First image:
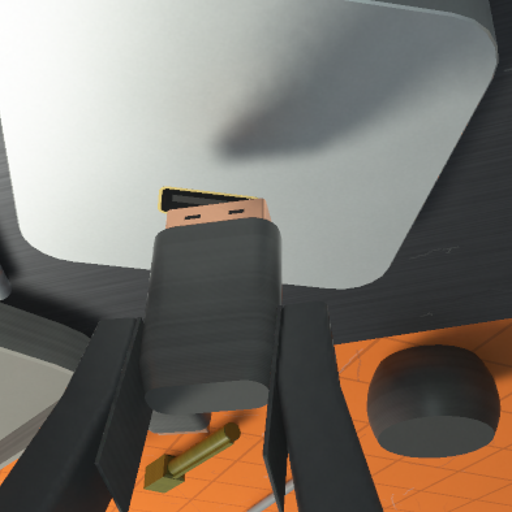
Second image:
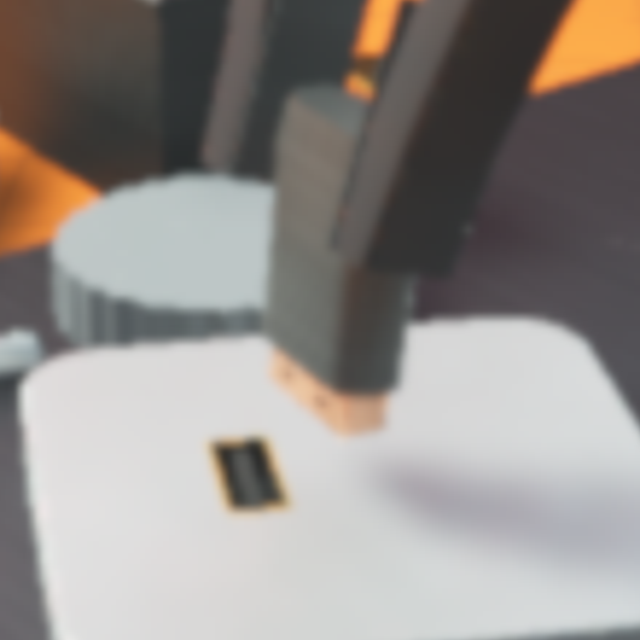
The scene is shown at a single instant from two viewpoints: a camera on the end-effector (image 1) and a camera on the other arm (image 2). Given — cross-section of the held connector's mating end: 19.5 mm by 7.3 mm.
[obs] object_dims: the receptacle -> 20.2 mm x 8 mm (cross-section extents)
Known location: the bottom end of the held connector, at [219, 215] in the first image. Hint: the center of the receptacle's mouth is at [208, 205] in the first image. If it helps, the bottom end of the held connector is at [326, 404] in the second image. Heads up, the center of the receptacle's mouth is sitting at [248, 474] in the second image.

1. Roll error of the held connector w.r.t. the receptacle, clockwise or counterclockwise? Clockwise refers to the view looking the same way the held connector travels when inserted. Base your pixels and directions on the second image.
Counterclockwise
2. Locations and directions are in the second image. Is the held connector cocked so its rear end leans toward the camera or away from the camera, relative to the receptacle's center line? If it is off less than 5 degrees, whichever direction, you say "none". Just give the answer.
none
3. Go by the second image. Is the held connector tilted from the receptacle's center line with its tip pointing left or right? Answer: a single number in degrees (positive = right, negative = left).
-5.0
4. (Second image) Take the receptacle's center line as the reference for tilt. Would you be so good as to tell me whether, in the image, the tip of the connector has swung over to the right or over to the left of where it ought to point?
It has swung 5.0° over to the left.
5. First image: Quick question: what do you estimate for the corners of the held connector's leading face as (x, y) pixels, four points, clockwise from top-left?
[166, 209], [265, 196], [272, 222], [176, 233]
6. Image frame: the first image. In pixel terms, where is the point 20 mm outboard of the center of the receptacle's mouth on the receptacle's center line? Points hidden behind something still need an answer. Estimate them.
[203, 284]
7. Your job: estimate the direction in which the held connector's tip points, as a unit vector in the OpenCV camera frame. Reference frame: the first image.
[0.02, -0.81, 0.58]
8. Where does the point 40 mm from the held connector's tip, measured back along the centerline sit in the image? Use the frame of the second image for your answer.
[354, 118]
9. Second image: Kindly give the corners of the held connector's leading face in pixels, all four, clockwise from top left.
[265, 378], [312, 370], [388, 431], [340, 440]
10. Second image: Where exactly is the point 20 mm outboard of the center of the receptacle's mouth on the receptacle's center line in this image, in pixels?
[246, 339]
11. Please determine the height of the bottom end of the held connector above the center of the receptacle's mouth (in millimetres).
10.3 mm
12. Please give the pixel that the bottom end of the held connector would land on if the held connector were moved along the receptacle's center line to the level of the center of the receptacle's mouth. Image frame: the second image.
[325, 473]
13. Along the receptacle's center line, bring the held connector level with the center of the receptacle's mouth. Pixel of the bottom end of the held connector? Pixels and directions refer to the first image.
[222, 175]
